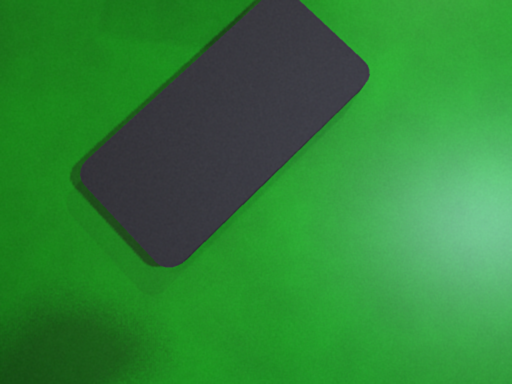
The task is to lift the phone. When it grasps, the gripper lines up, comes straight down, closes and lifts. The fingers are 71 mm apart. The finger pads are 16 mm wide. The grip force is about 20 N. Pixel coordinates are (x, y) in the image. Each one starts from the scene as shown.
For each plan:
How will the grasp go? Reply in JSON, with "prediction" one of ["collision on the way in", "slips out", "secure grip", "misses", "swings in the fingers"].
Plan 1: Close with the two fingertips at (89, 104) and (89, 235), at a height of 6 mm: {"prediction": "slips out"}
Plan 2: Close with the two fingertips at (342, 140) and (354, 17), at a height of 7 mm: {"prediction": "slips out"}
